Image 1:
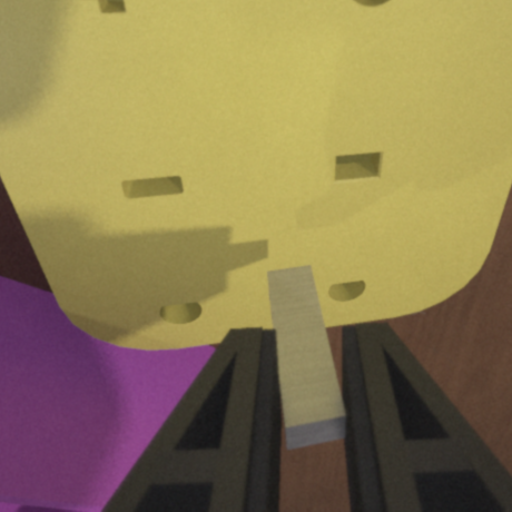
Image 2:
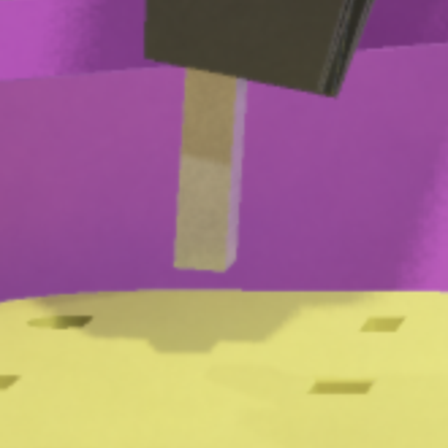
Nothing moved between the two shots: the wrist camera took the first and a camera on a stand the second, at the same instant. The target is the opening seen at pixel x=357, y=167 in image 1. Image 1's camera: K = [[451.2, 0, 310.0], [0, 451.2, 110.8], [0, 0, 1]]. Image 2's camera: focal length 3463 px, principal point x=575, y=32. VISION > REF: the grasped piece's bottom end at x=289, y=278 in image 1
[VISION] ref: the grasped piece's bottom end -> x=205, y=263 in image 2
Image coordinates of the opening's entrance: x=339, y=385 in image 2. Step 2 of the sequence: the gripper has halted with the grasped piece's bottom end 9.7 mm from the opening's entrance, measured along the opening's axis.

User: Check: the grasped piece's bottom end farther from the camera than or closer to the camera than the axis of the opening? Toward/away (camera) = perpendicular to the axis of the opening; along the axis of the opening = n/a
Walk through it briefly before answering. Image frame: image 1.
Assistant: Image 1: tip at x=289, y=278, opening at x=357, y=167
Image 2: tip at x=205, y=263, opening at x=339, y=385
Let g be the gap along the axis, d the offset away from image 1's camera, and s the offset to the right in image 1
s ≈ -16.4 mm
In image 1 it looks 13.4 mm out along the axis: 0.67 g + 0.74 d + 0.11 s = 13.4
In image 2 it looks 12.4 mm out along the axis: 0.98 g - 0.01 d - 0.18 s = 12.4
Solving: g = 9.8 mm, d = 11.7 mm
So: Farther

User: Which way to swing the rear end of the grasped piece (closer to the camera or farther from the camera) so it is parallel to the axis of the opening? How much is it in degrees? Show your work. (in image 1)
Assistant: Tip at x=289, y=278
20 mm back along its center line: x=309, y=394
If it were straight, that would be at x=307, y=401
The difference has a component of 5.2 px closer to the camera
At about 3.74 px/mm, that's 5.2 / 3.74 = 1.4 mm
Its rear end leans asin(1.4 / 20) = 4° that way, so its tip points farther from the camera
So: 4° farther

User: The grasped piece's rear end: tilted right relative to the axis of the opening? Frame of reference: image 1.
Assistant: Yes

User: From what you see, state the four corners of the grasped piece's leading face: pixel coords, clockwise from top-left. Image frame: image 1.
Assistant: x=266, y=271, x=310, y=264, x=311, y=285, x=268, y=292

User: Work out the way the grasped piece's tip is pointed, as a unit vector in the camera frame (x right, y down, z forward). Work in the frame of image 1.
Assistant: [-0.17, -0.46, 0.87]

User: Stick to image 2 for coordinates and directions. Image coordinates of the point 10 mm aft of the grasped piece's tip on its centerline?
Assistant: x=211, y=164

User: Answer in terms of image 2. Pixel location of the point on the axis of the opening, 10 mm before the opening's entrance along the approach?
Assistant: x=338, y=282

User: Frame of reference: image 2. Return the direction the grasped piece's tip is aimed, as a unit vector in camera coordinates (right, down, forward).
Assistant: [-0.07, 0.99, 0.10]

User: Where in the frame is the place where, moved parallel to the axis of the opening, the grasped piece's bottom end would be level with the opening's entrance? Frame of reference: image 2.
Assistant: x=206, y=359

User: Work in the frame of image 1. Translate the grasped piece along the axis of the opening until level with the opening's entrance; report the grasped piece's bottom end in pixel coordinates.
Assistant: x=283, y=236
